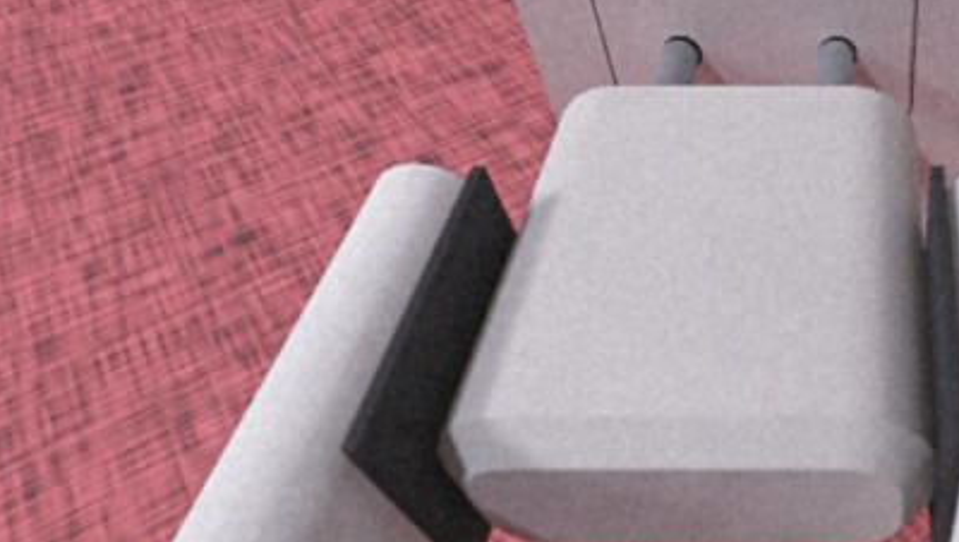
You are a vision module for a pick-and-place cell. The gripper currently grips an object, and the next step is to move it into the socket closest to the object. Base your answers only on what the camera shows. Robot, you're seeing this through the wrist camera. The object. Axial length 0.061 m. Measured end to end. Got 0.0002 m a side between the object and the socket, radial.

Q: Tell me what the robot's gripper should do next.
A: It's lined up and straight, so guide it straight in.
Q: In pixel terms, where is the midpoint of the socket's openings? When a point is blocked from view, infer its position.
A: (760,53)
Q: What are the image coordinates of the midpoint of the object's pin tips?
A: (758,54)
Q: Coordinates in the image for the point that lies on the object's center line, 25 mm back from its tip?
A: (738,191)
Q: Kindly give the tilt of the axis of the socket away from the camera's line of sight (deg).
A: 33.3
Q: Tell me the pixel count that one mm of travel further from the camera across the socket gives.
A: 7.1
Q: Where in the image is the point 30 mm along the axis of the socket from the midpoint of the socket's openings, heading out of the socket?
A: (734,224)
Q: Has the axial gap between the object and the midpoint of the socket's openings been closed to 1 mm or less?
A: Yes
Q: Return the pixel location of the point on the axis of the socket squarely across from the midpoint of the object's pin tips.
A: (760,54)
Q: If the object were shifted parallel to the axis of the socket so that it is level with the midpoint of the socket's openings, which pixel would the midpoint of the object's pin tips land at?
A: (758,53)
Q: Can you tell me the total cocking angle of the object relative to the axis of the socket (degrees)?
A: 0.3
